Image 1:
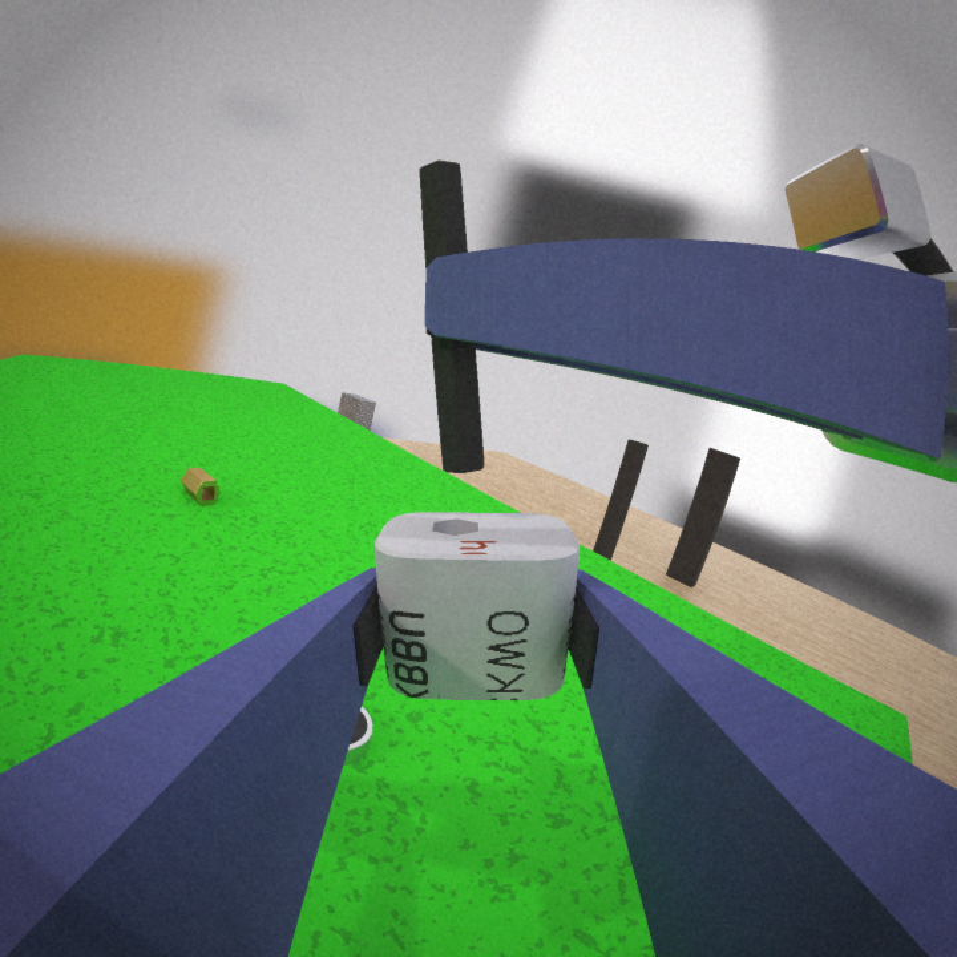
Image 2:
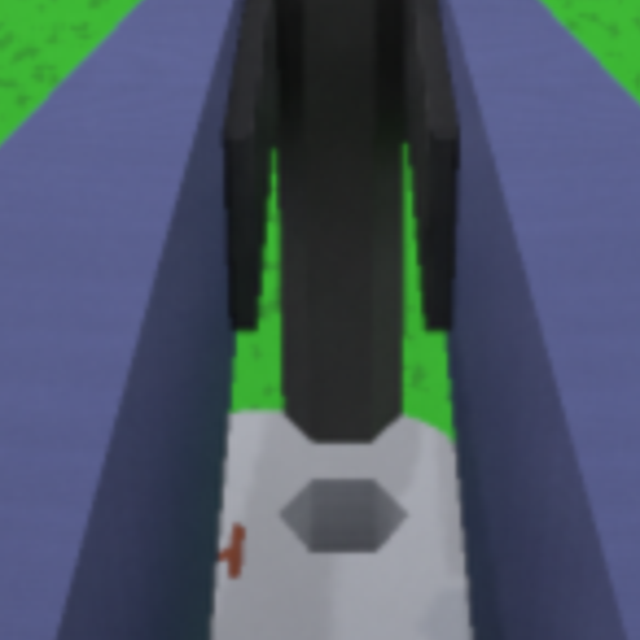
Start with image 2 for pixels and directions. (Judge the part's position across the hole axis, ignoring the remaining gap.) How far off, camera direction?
1.7 mm too close to the camera.
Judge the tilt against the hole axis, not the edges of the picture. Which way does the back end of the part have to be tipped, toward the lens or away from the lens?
Toward the lens
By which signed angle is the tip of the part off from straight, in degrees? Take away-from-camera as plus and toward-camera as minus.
-5°
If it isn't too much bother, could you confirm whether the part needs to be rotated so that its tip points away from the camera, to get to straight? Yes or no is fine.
Yes
